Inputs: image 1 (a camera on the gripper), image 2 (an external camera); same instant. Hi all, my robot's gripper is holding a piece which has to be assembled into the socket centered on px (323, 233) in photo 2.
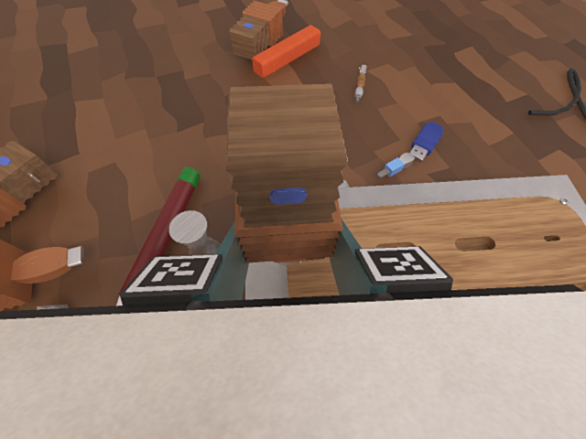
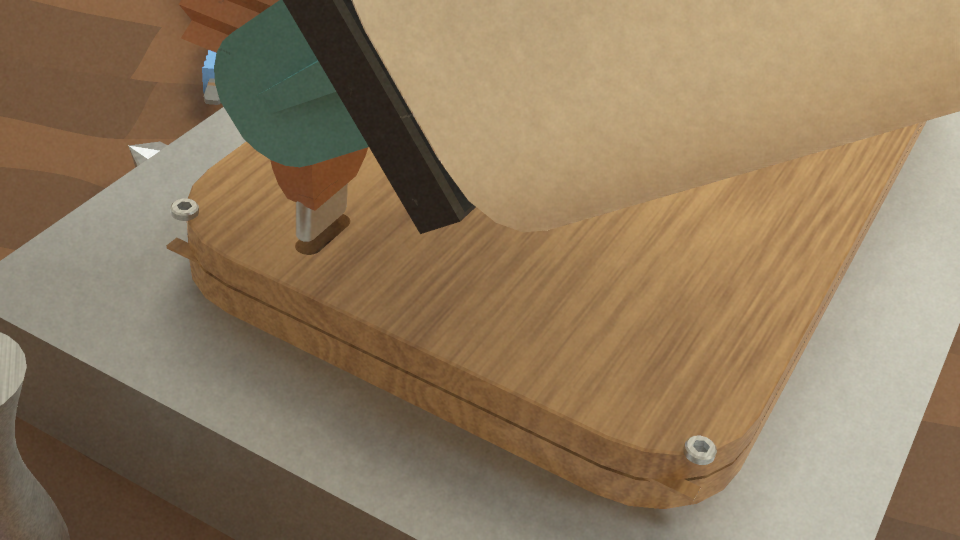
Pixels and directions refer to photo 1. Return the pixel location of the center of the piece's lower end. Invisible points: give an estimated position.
[289, 262]

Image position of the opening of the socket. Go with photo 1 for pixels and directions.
[314, 255]

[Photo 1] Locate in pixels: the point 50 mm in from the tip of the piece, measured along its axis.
[287, 210]

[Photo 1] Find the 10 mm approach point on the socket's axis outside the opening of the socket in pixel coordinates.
[315, 248]

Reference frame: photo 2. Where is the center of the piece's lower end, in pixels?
[321, 222]

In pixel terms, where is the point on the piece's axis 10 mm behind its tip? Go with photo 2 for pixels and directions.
[322, 173]

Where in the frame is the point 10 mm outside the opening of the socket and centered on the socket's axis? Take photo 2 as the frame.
[324, 190]

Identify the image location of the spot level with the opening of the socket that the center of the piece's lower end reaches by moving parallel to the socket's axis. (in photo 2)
[319, 295]

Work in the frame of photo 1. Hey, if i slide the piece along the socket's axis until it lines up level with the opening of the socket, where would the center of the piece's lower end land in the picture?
[289, 273]

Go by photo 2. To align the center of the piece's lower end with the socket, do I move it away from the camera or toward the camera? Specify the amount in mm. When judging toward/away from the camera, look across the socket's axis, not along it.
away, 17.1 mm

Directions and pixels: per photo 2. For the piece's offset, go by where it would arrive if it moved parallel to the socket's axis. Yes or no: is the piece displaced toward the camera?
Yes

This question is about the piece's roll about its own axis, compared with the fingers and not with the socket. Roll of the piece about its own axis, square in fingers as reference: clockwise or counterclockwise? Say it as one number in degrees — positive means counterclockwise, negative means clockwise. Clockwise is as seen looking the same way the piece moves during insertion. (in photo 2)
2

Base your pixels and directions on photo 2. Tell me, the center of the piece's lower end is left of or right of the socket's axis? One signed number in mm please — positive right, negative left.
-0.3

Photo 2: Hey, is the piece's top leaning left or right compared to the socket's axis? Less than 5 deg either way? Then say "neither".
neither
